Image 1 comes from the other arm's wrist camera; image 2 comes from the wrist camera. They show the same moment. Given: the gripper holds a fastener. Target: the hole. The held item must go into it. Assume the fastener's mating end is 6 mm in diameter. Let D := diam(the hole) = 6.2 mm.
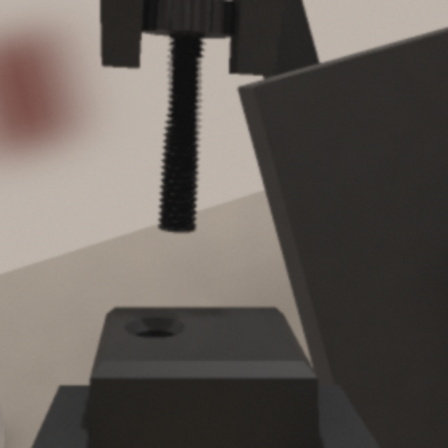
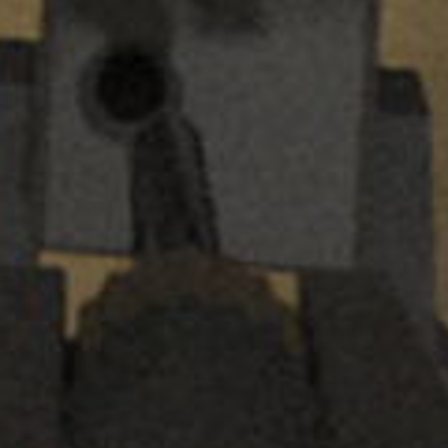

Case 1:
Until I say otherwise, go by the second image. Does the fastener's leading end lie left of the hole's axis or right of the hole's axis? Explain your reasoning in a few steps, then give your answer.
Leading end at [166, 149], hole at [130, 93]
Gap along the axis ≈ 13.8 mm
Pushed straight in, it lands at [169, 79]
Its miss has a component of 38.1 px right
Scale that way ≈ 11.93 px/mm
Offset = 38.1 / 11.93 = 3.2 mm
So: right
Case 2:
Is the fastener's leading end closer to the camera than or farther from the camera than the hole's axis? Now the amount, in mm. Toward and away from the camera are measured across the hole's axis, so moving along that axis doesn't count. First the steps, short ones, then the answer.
The second image: leading end at [166, 149], hole at [130, 93]
The first image: leading end at [176, 229], hole at [155, 327]
Let g be the gap along the axis, d the offset away from the second image's camera, and s the offset to the right in the second image
s ≈ 3.2 mm
In the second image it looks 3.6 mm out along the axis: 0.37 g + 0.93 d - 0.03 s = 3.6
In the first image it looks 13.6 mm out along the axis: 0.95 g - 0.3 d - 0.01 s = 13.6
Solving: g = 13.9 mm, d = -1.5 mm
So: 1.5 mm closer
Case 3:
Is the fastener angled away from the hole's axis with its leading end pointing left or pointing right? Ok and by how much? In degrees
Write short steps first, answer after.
Leading end at [166, 149]
30 mm back along its center line: [187, 375]
If it were straight, that would be at [158, 371]
The difference has a component of 29.3 px right
At about 17.42 px/mm, that's 29.3 / 17.42 = 1.7 mm
Its rear end leans asin(1.7 / 30) = 3° that way, so its leading end points left
So: 3 degrees left
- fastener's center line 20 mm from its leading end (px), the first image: [183, 95]
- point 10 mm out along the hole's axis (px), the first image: [155, 257]
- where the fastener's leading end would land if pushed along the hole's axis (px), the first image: [176, 324]
